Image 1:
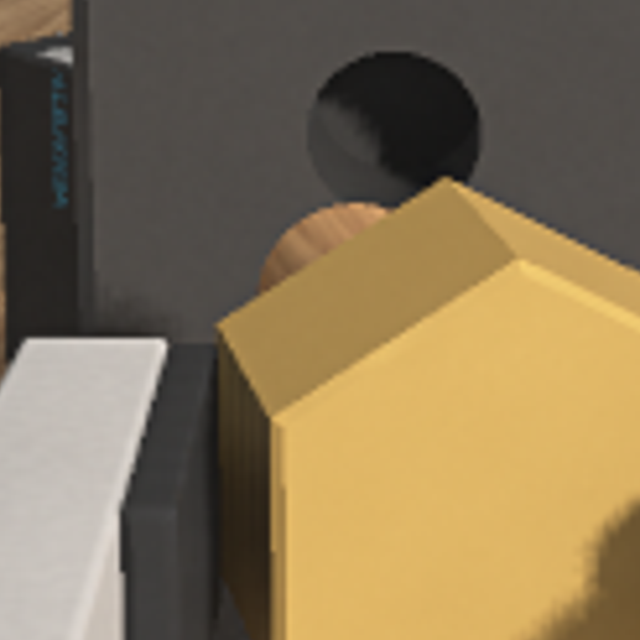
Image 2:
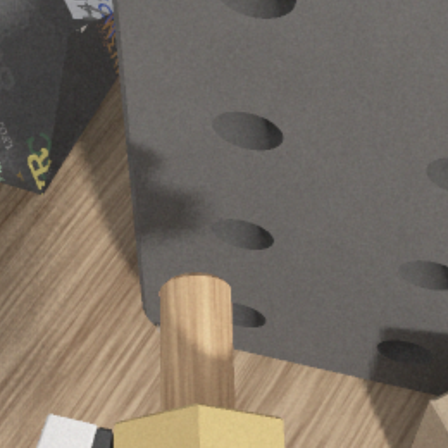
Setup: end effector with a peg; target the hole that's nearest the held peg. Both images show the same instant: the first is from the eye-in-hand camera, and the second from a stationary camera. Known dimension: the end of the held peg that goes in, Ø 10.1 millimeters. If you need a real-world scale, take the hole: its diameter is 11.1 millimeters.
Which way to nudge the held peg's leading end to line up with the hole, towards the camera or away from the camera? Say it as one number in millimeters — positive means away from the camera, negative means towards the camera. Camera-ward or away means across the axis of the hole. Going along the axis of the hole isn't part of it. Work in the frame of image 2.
-1.2

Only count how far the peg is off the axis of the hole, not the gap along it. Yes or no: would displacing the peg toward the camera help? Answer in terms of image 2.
Yes

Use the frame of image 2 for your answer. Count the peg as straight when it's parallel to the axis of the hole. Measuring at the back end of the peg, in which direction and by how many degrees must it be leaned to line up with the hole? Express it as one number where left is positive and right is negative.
+14.9°

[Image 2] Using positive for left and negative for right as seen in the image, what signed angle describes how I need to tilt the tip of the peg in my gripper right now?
-14.9°

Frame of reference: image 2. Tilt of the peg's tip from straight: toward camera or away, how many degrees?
Away, 2.8°

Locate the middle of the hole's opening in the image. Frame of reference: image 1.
(394, 135)

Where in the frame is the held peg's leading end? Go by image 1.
(345, 286)

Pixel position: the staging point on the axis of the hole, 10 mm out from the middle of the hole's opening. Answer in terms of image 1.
(389, 183)

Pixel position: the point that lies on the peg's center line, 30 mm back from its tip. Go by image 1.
(487, 487)

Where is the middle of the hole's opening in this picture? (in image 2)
(247, 131)

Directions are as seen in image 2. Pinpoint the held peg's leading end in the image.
(195, 284)

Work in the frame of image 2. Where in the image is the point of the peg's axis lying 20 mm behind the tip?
(198, 422)

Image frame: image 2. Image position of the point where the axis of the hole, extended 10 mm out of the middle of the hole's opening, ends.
(233, 188)

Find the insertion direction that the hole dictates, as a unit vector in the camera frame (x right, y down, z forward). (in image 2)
[0.23, -0.81, 0.54]

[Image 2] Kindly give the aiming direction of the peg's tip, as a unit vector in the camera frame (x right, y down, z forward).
[-0.03, -0.82, 0.57]

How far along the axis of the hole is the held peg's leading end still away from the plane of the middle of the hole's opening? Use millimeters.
25.7 mm

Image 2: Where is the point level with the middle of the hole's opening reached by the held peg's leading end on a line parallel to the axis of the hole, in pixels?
(235, 132)

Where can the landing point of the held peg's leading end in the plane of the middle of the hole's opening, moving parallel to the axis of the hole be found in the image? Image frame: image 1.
(364, 150)

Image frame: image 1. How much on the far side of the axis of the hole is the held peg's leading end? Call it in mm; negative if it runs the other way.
1.2

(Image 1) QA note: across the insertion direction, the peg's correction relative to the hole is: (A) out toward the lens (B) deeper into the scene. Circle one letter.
A
